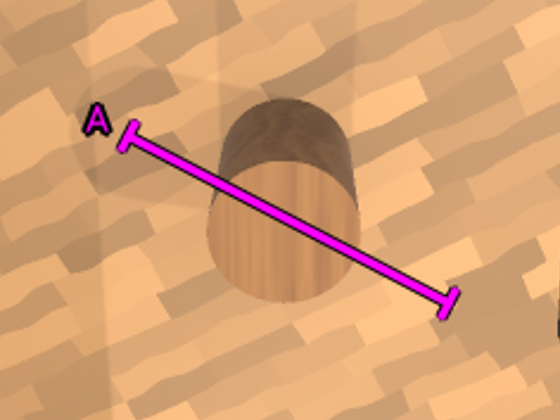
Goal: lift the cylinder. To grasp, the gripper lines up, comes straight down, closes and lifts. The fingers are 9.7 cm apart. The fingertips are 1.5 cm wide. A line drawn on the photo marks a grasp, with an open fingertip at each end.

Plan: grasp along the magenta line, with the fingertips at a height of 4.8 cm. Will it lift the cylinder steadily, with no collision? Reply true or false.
true
